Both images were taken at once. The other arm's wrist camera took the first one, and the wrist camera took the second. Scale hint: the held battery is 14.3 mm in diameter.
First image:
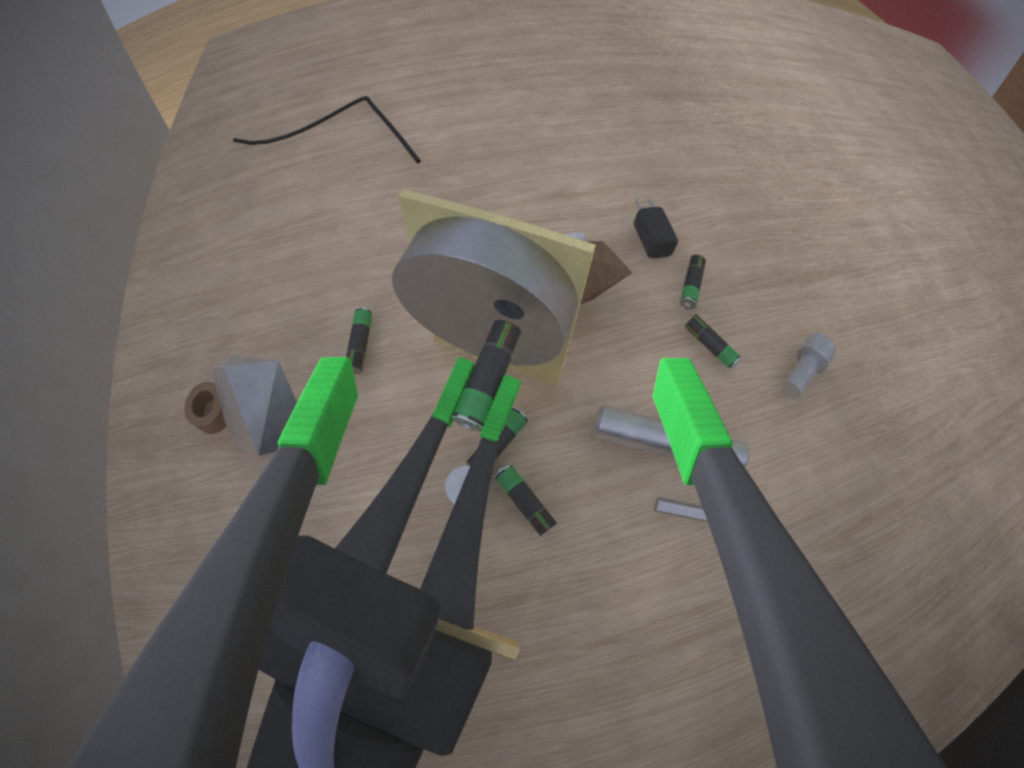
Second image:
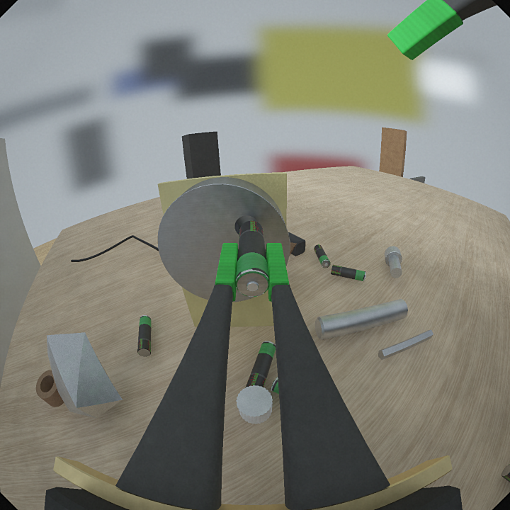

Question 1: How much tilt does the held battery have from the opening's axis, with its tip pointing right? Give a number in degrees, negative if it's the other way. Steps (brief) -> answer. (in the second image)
Tip at (251, 231)
50 mm back along its center line: (252, 285)
If it were straight, that would be at (250, 280)
The difference has a component of 2.3 px right
At about 2.41 px/mm, that's 2.3 / 2.41 = 1.0 mm
Its back end leans asin(1.0 / 50) = 1° that way, so its tip points left
Answer: -1
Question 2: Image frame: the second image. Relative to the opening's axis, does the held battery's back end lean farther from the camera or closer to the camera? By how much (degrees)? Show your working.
Tip at (251, 231)
50 mm back along its center line: (252, 285)
If it were straight, that would be at (250, 280)
The difference has a component of 4.3 px farther from the camera
At about 1.9 px/mm, that's 4.3 / 1.9 = 2.3 mm
Its back end leans asin(2.3 / 50) = 3° that way, so its tip points closer to the camera
Answer: Farther, 3 degrees
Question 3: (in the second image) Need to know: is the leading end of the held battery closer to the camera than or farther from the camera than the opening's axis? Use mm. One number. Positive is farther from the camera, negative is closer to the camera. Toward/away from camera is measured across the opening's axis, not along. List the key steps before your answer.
The second image: tip at (251, 231), opening at (246, 226)
The first image: tip at (507, 327), opening at (508, 309)
Let g be the gap along the axis, d the offset away from the second image's camera, and s the offset to the right in the second image
s ≈ 3.1 mm
In the second image it looks 2.5 mm out along the axis: 0.39 g + 0.92 d - 0.03 s = 2.5
In the first image it looks 7.8 mm out along the axis: 0.87 g + 0.48 d - 0.05 s = 7.8
Solving: g = 9.9 mm, d = -1.4 mm
Answer: -1.4
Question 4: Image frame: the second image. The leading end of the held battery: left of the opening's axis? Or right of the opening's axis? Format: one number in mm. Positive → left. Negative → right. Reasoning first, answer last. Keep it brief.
Tip at (251, 231), opening at (246, 226)
Gap along the axis ≈ 10.0 mm
Pushed straight in, it lands at (251, 224)
Its miss has a component of 4.7 px right
Scale that way ≈ 1.53 px/mm
Offset = 4.7 / 1.53 = 3.1 mm
Answer: -3.1
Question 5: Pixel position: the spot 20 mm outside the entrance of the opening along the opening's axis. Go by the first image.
(493, 344)
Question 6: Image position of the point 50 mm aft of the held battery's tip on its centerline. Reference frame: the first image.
(467, 425)
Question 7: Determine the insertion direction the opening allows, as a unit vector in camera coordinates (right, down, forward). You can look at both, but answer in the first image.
[0.36, -0.86, 0.36]
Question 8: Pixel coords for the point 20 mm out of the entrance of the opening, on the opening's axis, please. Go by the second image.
(245, 240)
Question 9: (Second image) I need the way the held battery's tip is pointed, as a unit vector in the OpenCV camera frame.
[-0.02, -0.54, 0.84]
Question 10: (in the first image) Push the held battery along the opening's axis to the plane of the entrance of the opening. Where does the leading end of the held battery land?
(515, 310)
